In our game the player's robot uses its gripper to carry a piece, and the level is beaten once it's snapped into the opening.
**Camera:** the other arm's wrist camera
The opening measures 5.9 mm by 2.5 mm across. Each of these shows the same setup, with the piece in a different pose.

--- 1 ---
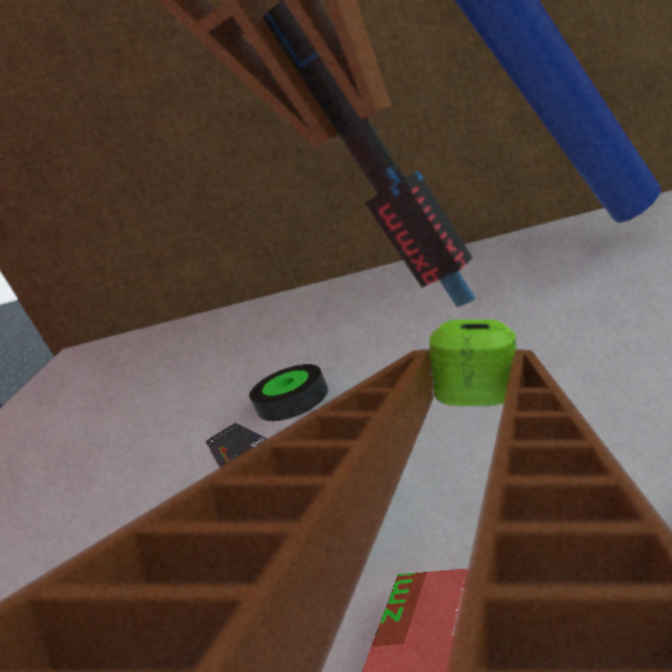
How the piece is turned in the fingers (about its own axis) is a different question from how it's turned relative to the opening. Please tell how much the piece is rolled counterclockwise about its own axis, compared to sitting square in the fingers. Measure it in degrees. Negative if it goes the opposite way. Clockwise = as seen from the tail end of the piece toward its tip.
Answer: -19

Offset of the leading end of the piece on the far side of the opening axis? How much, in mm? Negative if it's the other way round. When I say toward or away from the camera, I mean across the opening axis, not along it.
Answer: +1

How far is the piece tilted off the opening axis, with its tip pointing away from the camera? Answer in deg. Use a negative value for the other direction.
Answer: -6

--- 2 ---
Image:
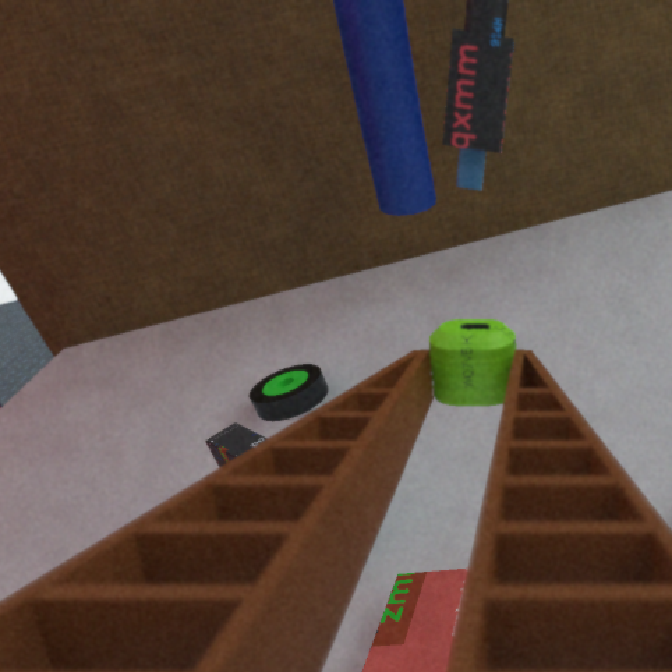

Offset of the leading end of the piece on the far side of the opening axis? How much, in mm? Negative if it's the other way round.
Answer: +2

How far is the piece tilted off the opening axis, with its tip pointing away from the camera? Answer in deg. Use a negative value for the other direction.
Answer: -7

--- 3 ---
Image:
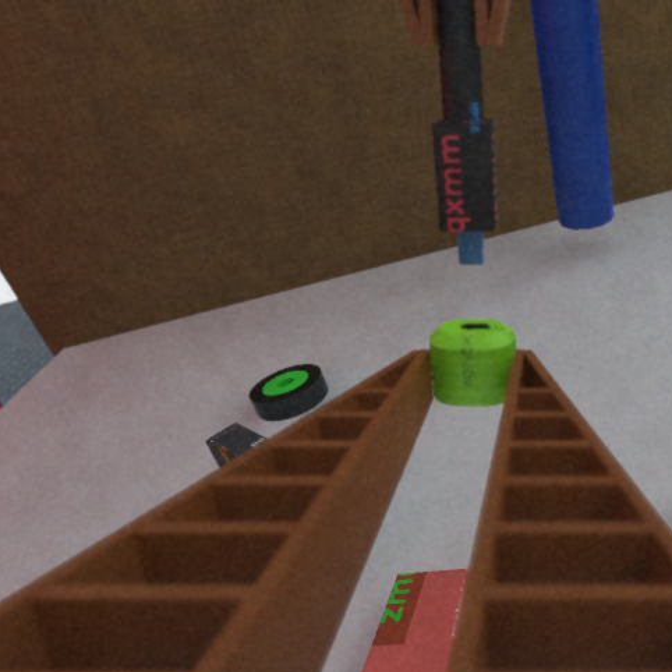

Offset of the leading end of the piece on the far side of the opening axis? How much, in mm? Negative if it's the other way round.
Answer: 0

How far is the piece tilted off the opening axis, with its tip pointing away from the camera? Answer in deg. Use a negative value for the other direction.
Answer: 0

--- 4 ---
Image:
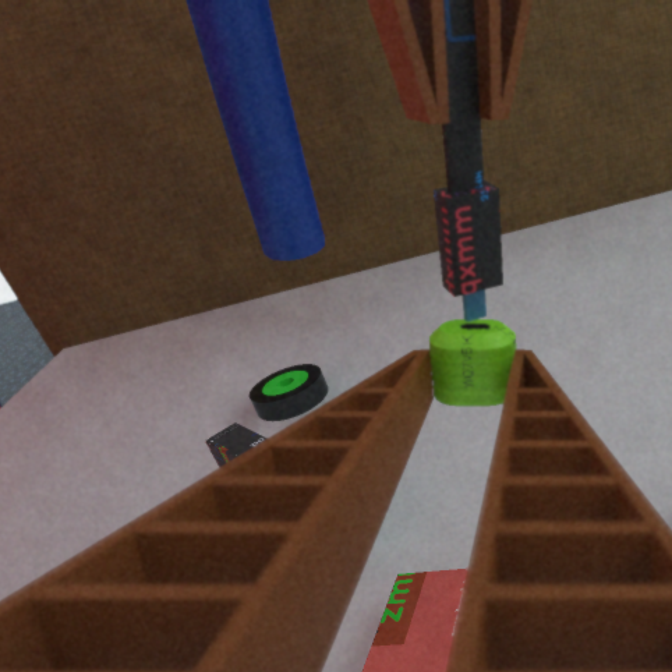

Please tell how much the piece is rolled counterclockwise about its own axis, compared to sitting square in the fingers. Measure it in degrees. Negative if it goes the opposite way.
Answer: 0

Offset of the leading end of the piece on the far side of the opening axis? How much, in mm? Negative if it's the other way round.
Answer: 0

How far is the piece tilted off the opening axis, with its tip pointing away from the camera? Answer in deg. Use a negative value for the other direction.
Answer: +6
